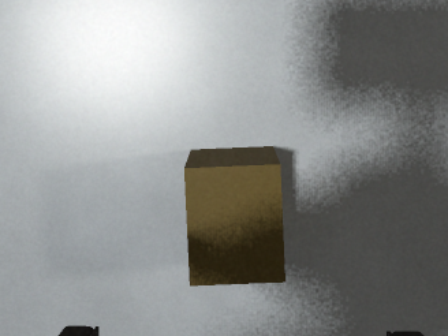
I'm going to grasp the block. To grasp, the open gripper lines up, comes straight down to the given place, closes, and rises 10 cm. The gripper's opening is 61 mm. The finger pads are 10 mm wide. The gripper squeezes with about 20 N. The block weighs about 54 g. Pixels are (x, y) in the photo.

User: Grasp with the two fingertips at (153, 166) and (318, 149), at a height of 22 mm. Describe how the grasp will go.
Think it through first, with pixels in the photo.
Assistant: Way in: clear.
The fingers overlap it by 23 mm from their tips.
Width at the pads: 32 mm
Once gripped, the pads press on it head-on.
Weight: about 54 g
Center of mass: (234, 210), 19 mm horizontally from the middle of where it's gripped
The pads can hold that.
Answer: It's held firmly, and lifts cleanly.
